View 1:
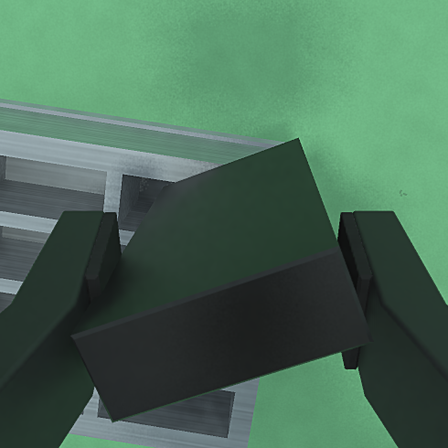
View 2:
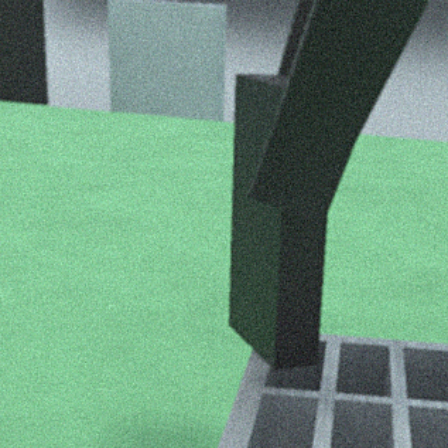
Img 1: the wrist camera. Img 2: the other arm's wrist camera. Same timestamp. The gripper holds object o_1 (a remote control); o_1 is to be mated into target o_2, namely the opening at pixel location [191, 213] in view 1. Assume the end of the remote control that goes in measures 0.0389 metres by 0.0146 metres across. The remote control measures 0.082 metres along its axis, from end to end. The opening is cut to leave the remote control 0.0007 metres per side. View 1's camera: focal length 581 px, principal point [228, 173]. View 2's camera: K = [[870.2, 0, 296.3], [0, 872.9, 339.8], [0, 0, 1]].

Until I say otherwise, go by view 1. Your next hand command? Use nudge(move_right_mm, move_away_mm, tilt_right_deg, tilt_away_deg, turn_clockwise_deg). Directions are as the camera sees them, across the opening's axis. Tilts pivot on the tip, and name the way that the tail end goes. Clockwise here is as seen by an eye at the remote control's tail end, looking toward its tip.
nudge(-10.9, 10.9, 0, 0, 29)
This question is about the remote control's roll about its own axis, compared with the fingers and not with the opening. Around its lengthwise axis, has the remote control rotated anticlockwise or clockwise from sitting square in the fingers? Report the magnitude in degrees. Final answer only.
anticlockwise, 21°
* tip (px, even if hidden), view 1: [239, 186]
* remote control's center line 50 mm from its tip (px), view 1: [230, 254]
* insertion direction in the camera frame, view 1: [0.05, -0.23, 0.97]
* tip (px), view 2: [270, 345]
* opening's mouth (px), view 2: [297, 362]
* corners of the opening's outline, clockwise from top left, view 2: [278, 337], [327, 341], [320, 391], [264, 387]
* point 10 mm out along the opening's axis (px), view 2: [299, 331]
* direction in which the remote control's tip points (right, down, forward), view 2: [-0.05, 0.93, 0.36]
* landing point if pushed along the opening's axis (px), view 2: [270, 345]
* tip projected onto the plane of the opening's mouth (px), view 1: [239, 186]
